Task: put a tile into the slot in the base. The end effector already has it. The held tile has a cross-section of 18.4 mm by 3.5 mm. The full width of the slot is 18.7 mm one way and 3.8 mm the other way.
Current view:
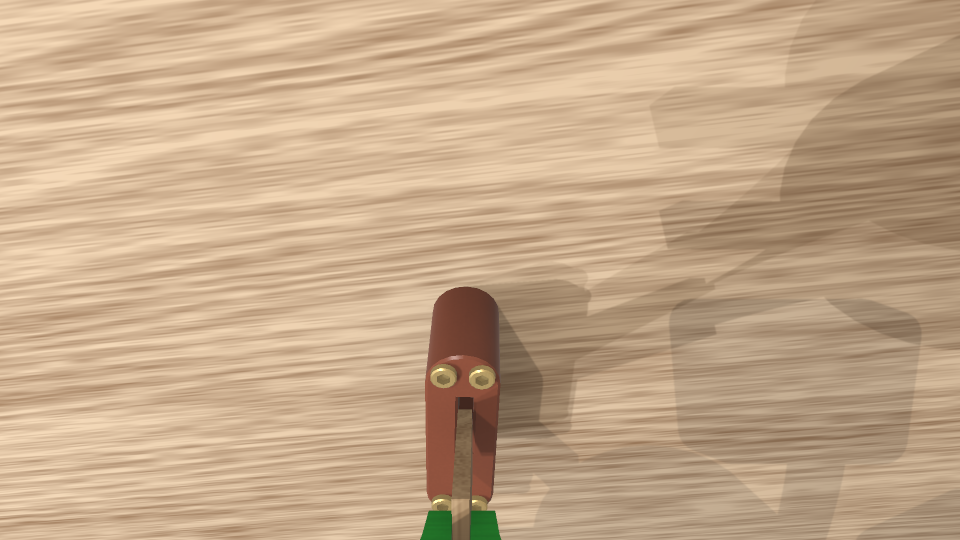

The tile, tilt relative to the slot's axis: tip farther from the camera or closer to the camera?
farther

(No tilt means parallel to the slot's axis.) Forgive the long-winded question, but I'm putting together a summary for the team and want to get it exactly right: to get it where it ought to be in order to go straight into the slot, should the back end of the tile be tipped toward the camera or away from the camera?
Away

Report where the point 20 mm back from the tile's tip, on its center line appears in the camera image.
(463, 486)

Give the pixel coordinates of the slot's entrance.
(465, 426)

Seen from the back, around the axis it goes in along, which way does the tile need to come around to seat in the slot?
Clockwise

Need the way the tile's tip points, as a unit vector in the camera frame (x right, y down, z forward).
[0.00, -0.23, 0.97]

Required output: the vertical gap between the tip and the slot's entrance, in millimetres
3

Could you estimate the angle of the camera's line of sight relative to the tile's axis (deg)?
27.5

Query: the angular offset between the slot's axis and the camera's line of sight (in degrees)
46.4

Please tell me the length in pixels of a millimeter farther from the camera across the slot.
2.8

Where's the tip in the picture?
(465, 443)

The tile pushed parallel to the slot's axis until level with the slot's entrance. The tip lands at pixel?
(465, 433)

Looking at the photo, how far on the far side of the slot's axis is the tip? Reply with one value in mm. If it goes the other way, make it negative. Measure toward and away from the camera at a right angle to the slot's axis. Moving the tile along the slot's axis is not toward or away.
2

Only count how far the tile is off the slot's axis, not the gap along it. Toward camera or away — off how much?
2 mm away from the camera.

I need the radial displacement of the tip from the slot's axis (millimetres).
2

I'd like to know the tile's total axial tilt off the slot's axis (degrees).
20.2
